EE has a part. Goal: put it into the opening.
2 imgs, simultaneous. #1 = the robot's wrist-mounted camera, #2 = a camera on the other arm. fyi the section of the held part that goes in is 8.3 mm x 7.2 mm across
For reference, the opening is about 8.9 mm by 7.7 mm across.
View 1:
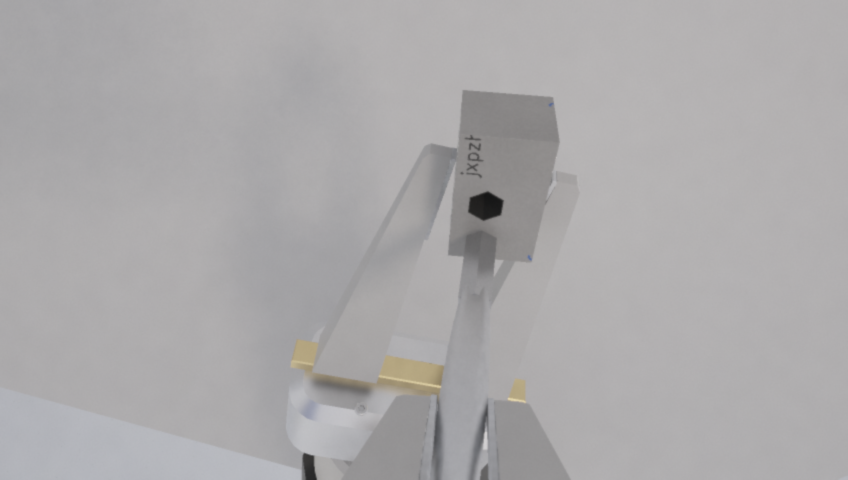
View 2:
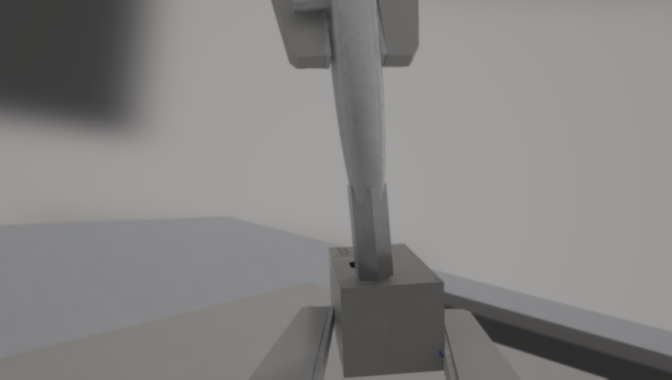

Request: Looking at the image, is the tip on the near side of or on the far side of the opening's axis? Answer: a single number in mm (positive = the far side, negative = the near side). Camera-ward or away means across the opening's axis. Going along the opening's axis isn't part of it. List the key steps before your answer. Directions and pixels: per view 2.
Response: View 2: tip at (374, 275), opening at (366, 264)
View 1: tip at (481, 242), opening at (485, 206)
Let g be the gap along the axis, d the offset away from view 2's camera, and s the offset to the right in view 2
s ≈ 1.7 mm
In view 2 it looks -2.3 mm out along the axis: 0.97 g + 0.26 d = -2.3
In view 1 it looks 8.5 mm out along the axis: 0.64 g - 0.75 d + 0.19 s = 8.5
Solving: g = 0.4 mm, d = -10.5 mm
=> -10.5

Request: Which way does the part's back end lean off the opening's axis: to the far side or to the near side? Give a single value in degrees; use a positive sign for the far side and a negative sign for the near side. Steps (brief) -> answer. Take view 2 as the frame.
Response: Tip at (374, 275)
50 mm back along its center line: (352, 25)
If it were straight, that would be at (366, 27)
The difference has a component of 3.8 px to the near side
At about 1.19 px/mm, that's 3.8 / 1.19 = 3.2 mm
Its back end leans asin(3.2 / 50) = 4° that way, so its tip points to the far side
=> -4

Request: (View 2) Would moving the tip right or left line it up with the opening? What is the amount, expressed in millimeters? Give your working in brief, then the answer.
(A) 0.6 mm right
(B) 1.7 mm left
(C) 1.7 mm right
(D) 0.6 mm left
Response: Tip at (374, 275), opening at (366, 264)
Gap along the axis ≈ 0.5 mm
Pushed straight in, it lands at (374, 277)
Its miss has a component of 7.7 px right
Scale that way ≈ 4.56 px/mm
Offset = 7.7 / 4.56 = 1.7 mm
=> B

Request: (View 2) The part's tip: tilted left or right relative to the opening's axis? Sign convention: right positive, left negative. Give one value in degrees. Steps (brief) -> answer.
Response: Tip at (374, 275)
50 mm back along its center line: (352, 25)
If it were straight, that would be at (366, 27)
The difference has a component of 14.0 px left
At about 5.18 px/mm, that's 14.0 / 5.18 = 2.7 mm
Its back end leans asin(2.7 / 50) = 3° that way, so its tip points right
=> 3
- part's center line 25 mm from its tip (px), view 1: (471, 327)
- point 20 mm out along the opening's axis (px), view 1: (485, 269)
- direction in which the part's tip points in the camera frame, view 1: [0.15, -0.71, 0.68]
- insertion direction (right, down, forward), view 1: [0.08, -0.68, 0.73]
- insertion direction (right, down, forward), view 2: [0.04, 0.99, 0.11]
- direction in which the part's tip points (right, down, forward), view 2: [0.10, 0.98, 0.17]
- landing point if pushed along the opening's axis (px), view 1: (481, 240)

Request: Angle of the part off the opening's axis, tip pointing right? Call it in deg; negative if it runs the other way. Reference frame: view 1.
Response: 4

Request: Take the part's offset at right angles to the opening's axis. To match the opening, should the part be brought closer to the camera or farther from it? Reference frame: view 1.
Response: Closer

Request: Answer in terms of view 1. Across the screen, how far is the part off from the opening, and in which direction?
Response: 0.9 mm to the left
